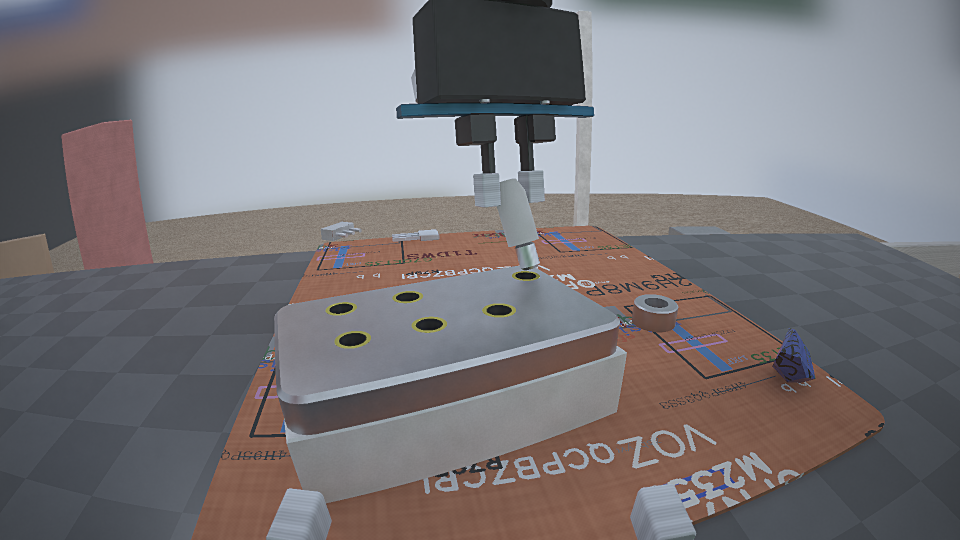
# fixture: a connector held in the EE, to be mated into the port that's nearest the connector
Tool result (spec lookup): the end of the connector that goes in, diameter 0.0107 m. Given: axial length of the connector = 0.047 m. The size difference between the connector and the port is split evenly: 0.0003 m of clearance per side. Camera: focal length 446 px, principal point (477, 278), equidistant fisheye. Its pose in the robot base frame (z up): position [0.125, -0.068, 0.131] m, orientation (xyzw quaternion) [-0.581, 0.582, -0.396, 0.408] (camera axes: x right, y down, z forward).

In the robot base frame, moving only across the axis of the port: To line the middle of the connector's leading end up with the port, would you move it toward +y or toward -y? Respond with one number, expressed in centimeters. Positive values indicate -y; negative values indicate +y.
-0.3
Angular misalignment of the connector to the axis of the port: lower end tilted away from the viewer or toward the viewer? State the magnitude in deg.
13° toward
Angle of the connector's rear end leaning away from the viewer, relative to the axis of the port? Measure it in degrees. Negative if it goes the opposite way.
13
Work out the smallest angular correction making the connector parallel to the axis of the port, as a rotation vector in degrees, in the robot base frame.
[16, -14, 0]
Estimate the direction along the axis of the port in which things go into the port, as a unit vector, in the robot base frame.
[0.00, 0.00, -1.00]
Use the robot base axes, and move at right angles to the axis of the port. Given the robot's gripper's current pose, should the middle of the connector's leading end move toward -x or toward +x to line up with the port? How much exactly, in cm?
0.1 cm -x
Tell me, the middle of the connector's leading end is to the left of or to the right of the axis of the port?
right
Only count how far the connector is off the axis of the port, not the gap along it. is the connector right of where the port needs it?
yes
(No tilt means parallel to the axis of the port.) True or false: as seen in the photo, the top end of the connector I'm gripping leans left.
True
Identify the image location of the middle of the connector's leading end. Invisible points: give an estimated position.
(530, 268)
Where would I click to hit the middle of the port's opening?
(525, 275)
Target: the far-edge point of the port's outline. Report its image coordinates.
(525, 272)
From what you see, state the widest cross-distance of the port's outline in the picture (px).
21
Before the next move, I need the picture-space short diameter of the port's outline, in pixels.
7
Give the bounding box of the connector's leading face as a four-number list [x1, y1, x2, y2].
[524, 266, 537, 270]
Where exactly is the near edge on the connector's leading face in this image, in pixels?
(530, 269)
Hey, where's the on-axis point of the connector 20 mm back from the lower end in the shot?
(520, 231)
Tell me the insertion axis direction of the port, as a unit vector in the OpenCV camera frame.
[0.01, 0.94, 0.35]
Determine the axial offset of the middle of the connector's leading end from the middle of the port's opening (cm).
0.4
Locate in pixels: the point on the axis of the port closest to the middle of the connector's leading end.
(526, 269)
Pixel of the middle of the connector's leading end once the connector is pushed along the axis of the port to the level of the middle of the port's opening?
(530, 275)
